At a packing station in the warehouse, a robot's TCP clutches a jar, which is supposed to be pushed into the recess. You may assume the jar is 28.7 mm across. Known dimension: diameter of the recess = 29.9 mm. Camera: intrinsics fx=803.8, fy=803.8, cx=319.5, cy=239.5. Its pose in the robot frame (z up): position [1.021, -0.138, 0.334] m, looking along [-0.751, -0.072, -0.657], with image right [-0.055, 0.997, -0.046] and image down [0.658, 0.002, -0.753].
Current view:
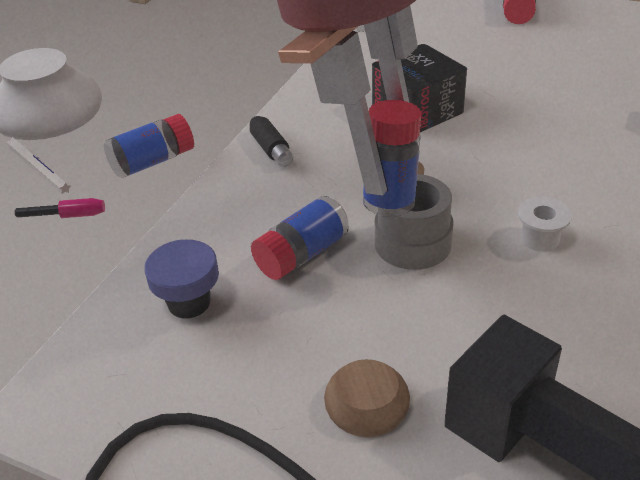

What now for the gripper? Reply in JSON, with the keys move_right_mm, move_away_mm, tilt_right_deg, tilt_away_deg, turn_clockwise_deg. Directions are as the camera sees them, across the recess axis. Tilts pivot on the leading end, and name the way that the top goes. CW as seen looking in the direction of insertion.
{"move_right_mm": 15.0, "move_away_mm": 27.8, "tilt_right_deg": -3, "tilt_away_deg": -5, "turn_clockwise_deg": 0}
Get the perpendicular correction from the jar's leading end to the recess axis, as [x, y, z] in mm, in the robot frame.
[-27.2, 16.0, 0.0]
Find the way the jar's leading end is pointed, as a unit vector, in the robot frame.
[0.08, -0.05, -1.00]
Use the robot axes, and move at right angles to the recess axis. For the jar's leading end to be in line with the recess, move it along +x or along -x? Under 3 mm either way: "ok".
-x
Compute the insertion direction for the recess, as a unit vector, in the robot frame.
[0.00, 0.00, -1.00]
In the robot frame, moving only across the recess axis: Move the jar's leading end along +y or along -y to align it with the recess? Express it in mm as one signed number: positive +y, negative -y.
16
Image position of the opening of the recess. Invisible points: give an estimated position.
(414, 195)
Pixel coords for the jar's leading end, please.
(388, 204)
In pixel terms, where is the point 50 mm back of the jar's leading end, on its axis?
(393, 124)
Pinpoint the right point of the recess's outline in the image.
(440, 196)
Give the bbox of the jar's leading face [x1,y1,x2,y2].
[366, 192, 410, 217]
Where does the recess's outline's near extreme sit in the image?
(414, 211)
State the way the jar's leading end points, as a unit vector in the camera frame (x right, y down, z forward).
[-0.01, 0.80, 0.60]
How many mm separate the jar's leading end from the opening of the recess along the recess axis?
15 mm
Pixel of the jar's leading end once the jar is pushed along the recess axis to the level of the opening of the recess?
(388, 225)
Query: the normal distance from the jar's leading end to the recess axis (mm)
32 mm
